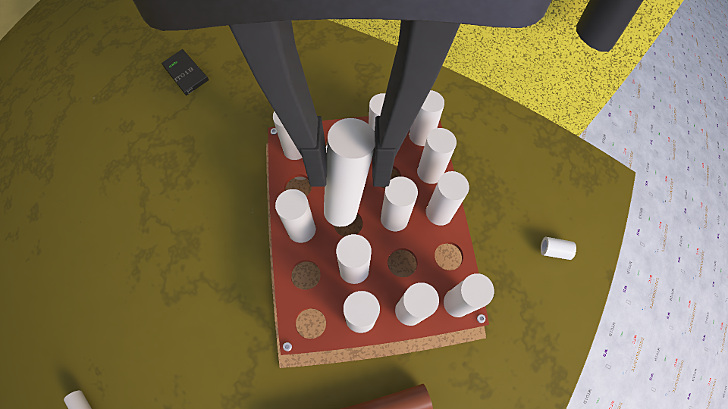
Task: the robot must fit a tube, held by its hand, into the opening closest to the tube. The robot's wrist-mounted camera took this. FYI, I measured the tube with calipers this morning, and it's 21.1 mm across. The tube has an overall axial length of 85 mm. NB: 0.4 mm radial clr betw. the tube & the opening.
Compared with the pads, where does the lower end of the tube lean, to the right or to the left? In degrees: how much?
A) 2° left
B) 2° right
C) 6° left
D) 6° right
C

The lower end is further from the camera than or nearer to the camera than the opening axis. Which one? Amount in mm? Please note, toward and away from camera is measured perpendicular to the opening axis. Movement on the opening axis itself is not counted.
8 mm nearer

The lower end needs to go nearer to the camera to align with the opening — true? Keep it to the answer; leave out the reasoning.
no

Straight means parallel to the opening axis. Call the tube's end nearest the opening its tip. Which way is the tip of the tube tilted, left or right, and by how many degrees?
Left, 6 degrees
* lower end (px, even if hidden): (340, 211)
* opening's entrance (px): (348, 223)
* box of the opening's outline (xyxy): [333, 209, 362, 237]
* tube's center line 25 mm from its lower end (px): (342, 195)
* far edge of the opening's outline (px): (347, 209)
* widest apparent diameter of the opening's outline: 29 px
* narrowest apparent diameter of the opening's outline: 27 px
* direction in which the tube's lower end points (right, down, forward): [-0.11, 0.39, 0.91]
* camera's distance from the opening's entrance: 28.6 cm
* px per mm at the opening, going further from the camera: 1.3
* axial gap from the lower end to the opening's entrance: 45 mm
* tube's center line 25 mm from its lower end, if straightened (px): (338, 195)
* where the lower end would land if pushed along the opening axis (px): (342, 234)
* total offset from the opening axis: 9 mm
